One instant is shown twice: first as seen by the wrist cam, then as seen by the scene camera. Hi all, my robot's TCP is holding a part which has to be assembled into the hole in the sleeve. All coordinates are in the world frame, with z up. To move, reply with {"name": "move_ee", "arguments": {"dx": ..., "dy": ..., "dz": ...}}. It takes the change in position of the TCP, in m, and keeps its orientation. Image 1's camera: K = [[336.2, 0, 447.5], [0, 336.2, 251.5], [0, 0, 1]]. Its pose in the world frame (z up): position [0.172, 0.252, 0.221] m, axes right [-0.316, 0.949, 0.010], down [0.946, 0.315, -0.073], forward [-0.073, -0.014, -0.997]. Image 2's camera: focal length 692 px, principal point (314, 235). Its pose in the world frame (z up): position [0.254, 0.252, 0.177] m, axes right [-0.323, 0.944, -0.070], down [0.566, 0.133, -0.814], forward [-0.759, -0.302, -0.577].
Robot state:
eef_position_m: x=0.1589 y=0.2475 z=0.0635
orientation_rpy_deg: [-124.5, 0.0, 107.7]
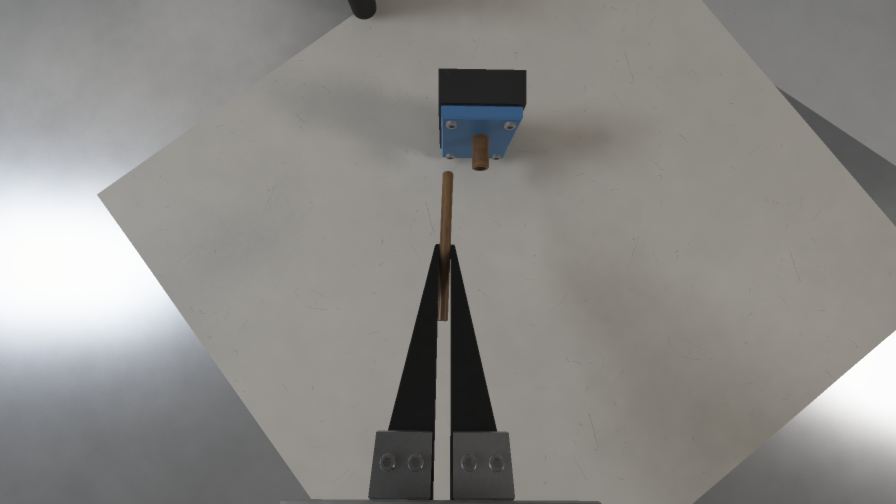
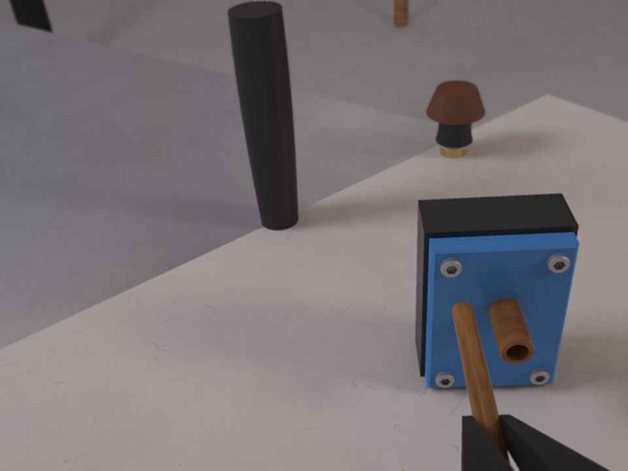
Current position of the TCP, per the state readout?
x=0.1589 y=0.2475 z=0.0635
